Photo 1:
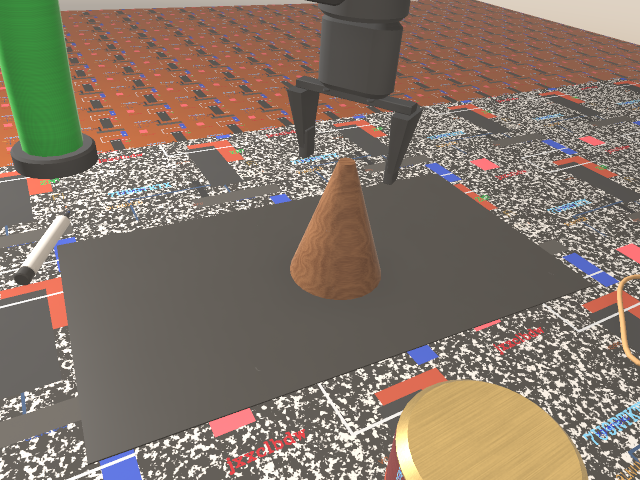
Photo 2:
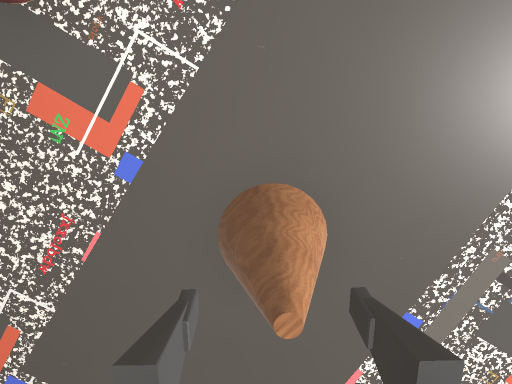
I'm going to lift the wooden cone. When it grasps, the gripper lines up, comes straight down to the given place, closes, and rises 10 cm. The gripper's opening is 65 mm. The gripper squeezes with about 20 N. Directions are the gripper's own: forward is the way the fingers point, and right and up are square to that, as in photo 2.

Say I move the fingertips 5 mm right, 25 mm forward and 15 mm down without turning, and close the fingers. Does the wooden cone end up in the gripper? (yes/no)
yes

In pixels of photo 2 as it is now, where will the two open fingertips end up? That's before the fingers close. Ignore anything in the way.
(217, 300) and (344, 299)

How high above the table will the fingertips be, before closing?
86 mm

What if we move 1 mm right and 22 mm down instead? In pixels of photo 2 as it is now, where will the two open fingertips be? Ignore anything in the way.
(203, 346) and (349, 344)
